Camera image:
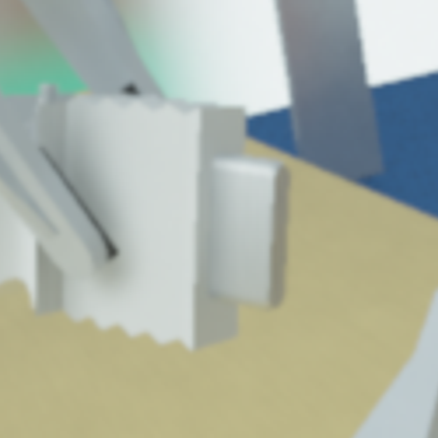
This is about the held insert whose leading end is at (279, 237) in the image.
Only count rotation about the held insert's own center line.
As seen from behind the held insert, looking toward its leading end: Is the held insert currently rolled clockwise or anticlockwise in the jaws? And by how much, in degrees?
Anticlockwise, 25.4 deg
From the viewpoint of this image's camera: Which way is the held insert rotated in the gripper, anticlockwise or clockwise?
Clockwise
